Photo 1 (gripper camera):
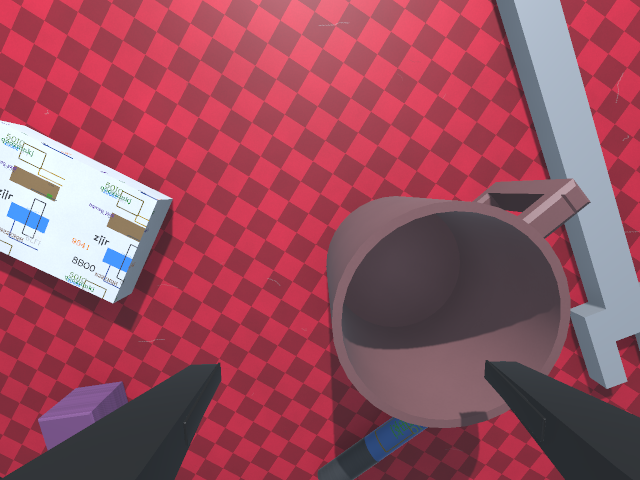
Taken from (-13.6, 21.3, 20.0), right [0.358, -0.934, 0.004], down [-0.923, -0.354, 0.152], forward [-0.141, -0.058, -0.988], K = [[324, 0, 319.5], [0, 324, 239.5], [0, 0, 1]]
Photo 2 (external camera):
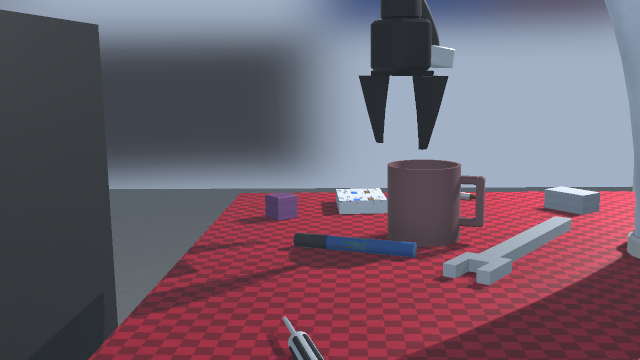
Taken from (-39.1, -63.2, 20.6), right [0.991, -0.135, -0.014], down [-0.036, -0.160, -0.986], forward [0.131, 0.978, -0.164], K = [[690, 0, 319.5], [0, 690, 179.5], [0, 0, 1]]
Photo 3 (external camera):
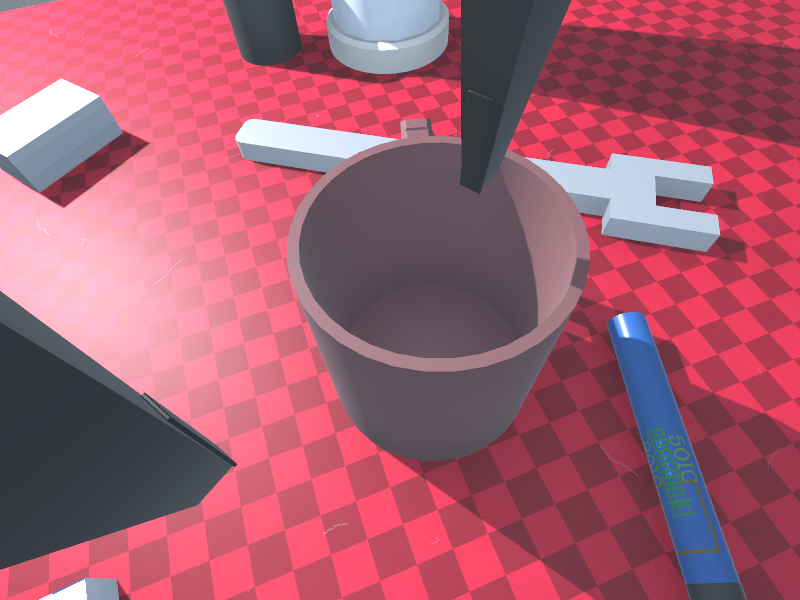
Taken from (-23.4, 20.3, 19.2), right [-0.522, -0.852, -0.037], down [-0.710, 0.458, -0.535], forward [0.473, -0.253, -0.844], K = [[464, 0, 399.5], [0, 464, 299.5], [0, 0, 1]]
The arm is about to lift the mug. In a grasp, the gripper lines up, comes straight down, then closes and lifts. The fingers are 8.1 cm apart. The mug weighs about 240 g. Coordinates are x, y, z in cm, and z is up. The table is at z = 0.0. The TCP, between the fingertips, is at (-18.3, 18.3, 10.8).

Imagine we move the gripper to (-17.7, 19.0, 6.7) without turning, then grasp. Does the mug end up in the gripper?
Yes
